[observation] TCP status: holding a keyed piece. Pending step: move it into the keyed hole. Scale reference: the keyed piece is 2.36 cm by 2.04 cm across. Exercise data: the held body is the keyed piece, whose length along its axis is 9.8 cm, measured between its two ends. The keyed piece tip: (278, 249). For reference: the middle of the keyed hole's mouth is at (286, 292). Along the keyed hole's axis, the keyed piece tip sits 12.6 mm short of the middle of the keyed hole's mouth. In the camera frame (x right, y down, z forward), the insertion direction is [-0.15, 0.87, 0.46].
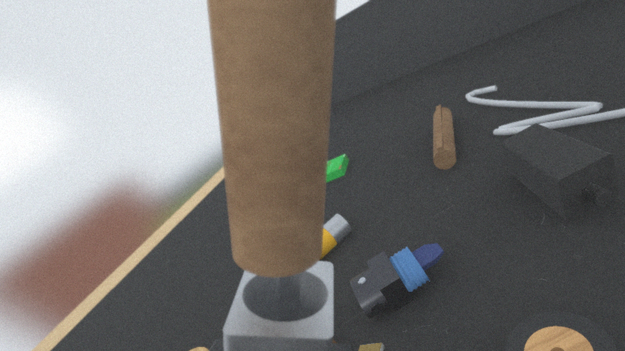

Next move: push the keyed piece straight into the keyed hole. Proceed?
No. Tilt the keyed piece's rear end 2 degrees to the right and 3 degrees further from the camera, pivoting on its leading end. Roll it 2 degrees clockwise, as seen from its rear end. Shift the keyed piece 2.3 mm to the right. Then guide it straight in.
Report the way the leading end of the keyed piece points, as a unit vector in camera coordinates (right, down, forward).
[-0.11, 0.85, 0.52]
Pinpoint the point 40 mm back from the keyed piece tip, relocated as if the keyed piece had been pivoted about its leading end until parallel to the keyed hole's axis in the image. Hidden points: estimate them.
(285, 64)
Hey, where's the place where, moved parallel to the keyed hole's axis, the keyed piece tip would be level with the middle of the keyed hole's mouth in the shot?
(276, 291)
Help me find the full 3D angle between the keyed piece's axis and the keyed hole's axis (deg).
4 degrees
